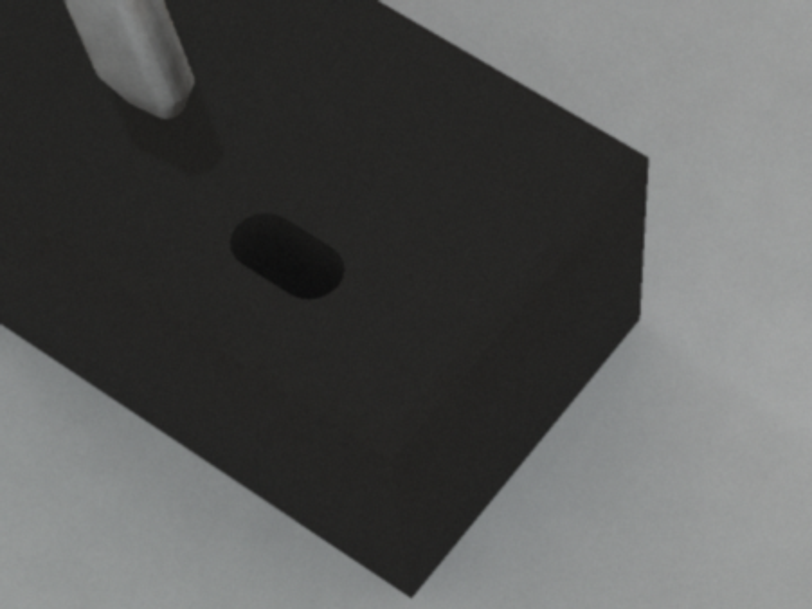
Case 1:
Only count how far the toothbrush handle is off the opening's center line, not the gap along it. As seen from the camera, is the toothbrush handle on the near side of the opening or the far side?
far
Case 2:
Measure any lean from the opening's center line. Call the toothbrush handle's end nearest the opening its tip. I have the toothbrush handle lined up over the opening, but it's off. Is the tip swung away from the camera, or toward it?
Toward the camera.
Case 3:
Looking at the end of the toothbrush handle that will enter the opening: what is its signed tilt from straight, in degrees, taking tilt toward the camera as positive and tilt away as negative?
7°
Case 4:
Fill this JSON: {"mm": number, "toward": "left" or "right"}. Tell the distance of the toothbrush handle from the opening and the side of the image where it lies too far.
{"mm": 9.9, "toward": "left"}
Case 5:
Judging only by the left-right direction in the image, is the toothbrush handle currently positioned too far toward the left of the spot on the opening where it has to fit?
Yes
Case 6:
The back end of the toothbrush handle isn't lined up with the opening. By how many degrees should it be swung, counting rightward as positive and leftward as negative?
+6°
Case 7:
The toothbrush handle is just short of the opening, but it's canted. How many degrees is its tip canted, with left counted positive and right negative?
-6°
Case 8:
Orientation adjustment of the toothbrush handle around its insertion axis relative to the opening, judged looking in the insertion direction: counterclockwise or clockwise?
clockwise
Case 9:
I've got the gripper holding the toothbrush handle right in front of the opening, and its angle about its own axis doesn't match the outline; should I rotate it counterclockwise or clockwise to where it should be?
Rotate it 2° clockwise.
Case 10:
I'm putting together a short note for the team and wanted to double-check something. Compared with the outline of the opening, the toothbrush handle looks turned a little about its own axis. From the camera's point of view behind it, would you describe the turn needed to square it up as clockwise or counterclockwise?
Clockwise
